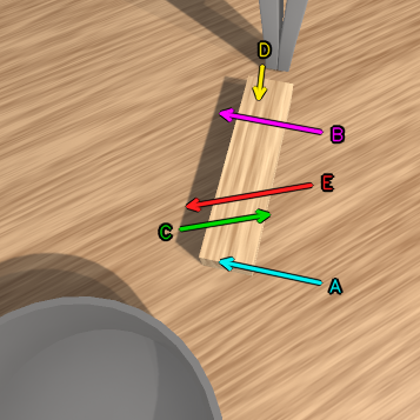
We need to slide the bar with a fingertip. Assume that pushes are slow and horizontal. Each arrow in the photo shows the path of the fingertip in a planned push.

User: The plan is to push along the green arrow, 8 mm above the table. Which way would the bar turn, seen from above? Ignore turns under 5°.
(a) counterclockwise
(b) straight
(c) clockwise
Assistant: a
